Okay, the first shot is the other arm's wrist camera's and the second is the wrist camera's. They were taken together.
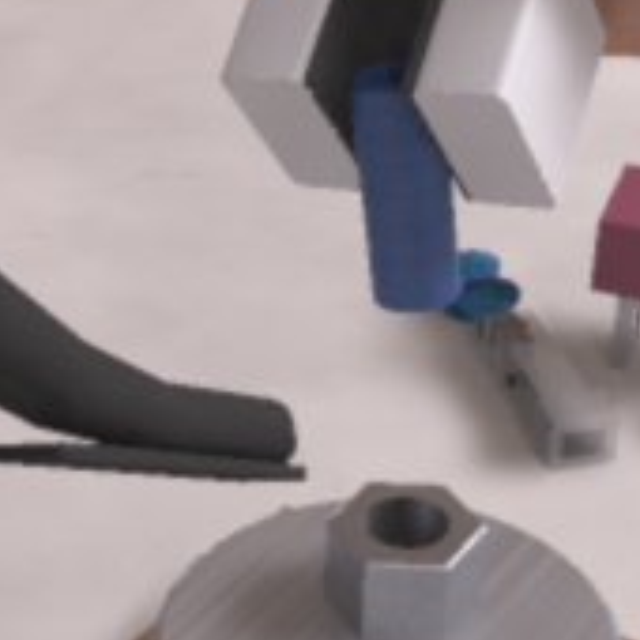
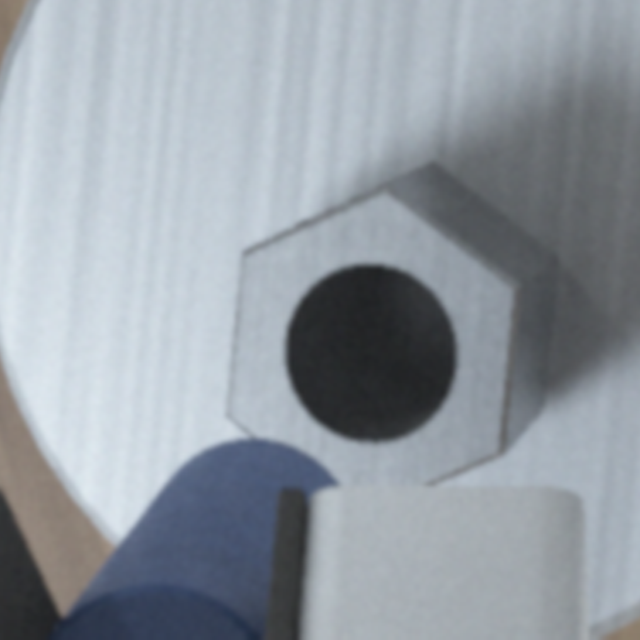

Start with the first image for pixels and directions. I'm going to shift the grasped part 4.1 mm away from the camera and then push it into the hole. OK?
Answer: No. That move goes the wrong way. Tilt the grasped part's back end 8° right and 3° toward the camera, pivoting on its tip. Move the grasped part 4.1 mm toward the camera. Then guide it straight in.
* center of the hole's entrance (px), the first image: [406, 522]
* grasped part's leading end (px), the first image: [416, 292]
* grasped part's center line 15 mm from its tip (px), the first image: [404, 171]
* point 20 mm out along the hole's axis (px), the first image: [414, 387]
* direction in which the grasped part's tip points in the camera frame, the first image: [0.10, 0.81, 0.58]
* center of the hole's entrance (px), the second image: [370, 353]
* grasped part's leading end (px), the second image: [251, 545]
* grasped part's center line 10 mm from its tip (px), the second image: [218, 604]
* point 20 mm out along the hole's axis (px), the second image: [275, 423]
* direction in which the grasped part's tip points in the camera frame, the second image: [0.00, 0.04, 1.00]
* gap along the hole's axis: 30.4 mm
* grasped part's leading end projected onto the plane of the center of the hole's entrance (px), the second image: [400, 414]
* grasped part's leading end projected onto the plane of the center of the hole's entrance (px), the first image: [405, 503]

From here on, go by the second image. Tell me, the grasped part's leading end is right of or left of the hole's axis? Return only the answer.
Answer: right

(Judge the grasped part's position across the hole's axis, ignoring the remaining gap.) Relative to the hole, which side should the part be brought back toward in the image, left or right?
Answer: Left
